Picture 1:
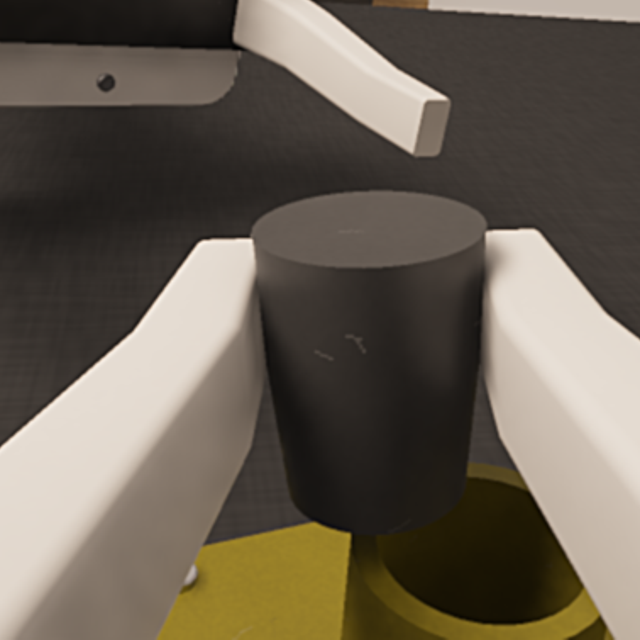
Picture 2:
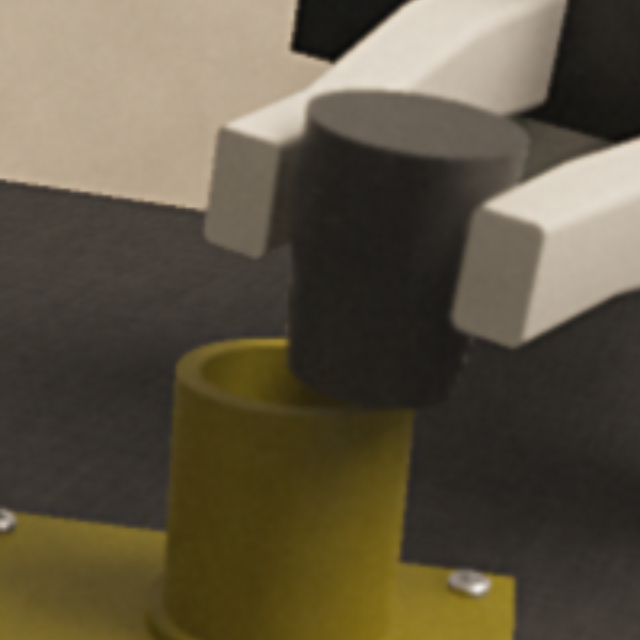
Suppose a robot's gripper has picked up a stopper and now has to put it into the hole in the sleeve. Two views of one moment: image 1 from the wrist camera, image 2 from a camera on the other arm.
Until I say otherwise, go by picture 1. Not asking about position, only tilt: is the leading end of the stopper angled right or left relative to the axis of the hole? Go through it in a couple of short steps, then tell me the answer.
Leading end at (377, 478)
20 mm back along its center line: (371, 294)
If it were straight, that would be at (395, 299)
The difference has a component of 25.2 px left
At about 10.44 px/mm, that's 25.2 / 10.44 = 2.4 mm
Its top leans asin(2.4 / 20) = 7° that way, so its leading end points right
=> right
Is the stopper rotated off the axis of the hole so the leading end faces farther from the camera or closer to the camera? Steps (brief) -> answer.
Leading end at (377, 478)
20 mm back along its center line: (371, 294)
If it were straight, that would be at (395, 299)
The difference has a component of 3.8 px farther from the camera
At about 4.72 px/mm, that's 3.8 / 4.72 = 0.8 mm
Its top leans asin(0.8 / 20) = 2° that way, so its leading end points closer to the camera
=> closer
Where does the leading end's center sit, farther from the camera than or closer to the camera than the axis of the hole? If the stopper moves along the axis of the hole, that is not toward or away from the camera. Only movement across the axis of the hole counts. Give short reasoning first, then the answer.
Picture 1: leading end at (377, 478), hole at (482, 543)
Picture 2: leading end at (371, 370), hole at (296, 375)
Let g be the gap along the axis, d the offset away from picture 1's camera, and s the offset to the right in picture 1
s ≈ -11.2 mm
In picture 1 it looks 4.0 mm out along the axis: 0.78 g + 0.62 d + 0.04 s = 4.0
In picture 2 it looks 1.1 mm out along the axis: 0.95 g - 0.25 d + 0.19 s = 1.1
Solving: g = 4.0 mm, d = 2.2 mm
=> farther
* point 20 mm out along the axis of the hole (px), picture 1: (508, 364)
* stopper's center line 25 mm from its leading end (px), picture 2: (413, 140)
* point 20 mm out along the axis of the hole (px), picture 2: (310, 196)
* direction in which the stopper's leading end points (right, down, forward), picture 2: [-0.12, 0.90, 0.41]
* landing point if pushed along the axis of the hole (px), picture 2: (367, 406)
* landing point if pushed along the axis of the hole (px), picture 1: (373, 511)
